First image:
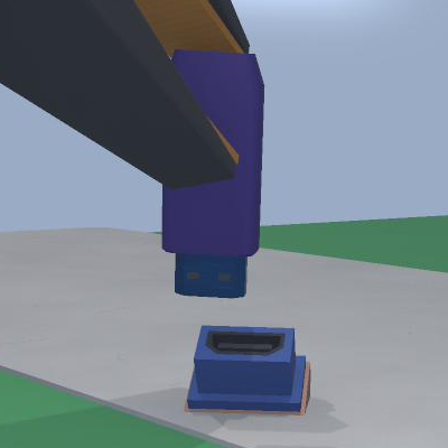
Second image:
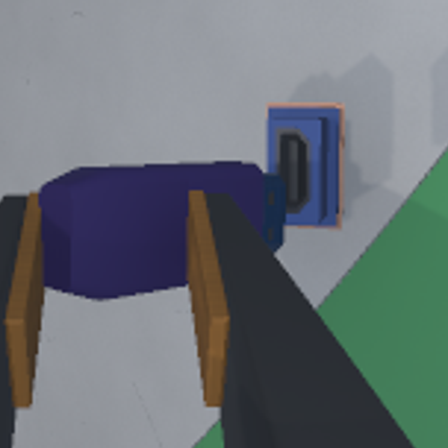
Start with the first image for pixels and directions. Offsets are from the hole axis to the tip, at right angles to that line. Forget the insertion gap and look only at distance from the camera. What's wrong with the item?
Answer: Too far from the camera.
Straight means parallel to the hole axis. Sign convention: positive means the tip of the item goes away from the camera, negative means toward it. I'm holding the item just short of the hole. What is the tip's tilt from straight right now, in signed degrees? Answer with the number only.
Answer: -26
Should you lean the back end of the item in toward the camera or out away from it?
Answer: toward
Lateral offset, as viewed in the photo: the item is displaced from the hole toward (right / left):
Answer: Left
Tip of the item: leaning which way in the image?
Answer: Left
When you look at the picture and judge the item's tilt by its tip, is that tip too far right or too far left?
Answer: The tip is too far left.
